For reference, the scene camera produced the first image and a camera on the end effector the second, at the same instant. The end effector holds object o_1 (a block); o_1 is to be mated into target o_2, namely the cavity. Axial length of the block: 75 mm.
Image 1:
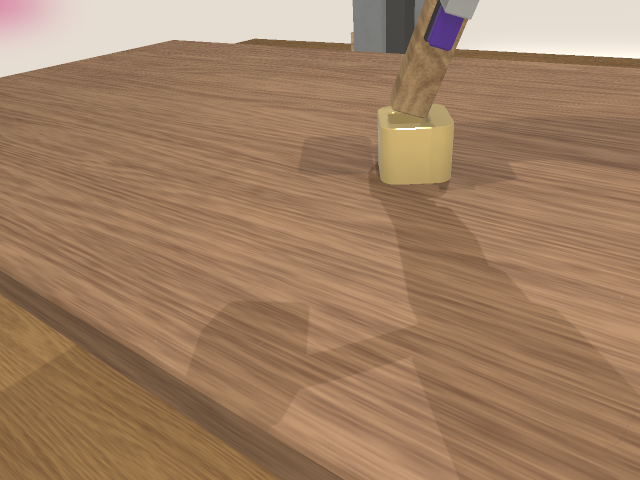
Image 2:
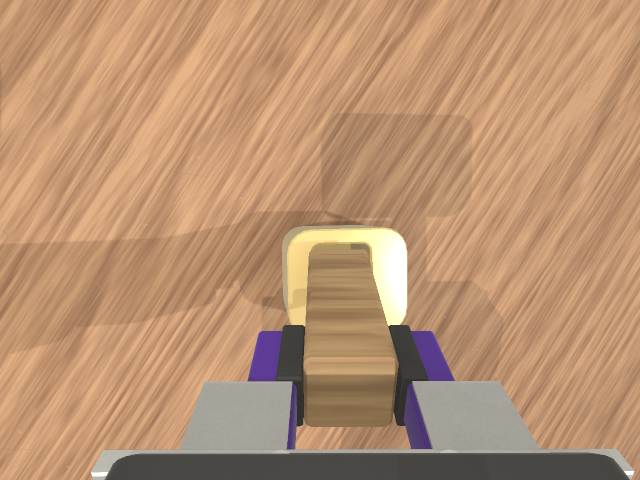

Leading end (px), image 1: [407, 107]
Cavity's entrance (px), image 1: [408, 117]
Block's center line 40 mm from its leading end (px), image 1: [427, 55]
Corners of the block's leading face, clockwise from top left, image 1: [390, 95], [421, 104], [425, 118], [392, 110]
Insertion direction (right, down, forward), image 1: [0.07, 0.87, 0.49]
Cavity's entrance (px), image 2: [342, 273]
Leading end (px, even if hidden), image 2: [337, 274]
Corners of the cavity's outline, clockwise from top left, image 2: [312, 245], [370, 243], [371, 301], [313, 304]
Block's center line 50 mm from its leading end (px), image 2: [344, 341]
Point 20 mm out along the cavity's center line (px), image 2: [351, 280]
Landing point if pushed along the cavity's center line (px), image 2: [333, 271]
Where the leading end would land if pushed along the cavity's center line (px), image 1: [407, 118]

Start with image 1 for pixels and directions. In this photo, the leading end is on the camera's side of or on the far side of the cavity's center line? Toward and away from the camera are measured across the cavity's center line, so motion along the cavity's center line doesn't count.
Camera's side

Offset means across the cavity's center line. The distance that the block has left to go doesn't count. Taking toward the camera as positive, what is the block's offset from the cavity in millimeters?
4.3 mm

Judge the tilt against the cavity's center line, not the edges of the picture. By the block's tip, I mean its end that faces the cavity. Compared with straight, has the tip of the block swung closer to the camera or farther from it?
farther

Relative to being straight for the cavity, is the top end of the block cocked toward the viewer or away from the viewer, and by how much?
Toward the viewer, 7.0°

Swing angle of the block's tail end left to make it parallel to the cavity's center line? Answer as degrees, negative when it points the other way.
19.6

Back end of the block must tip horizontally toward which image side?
Left
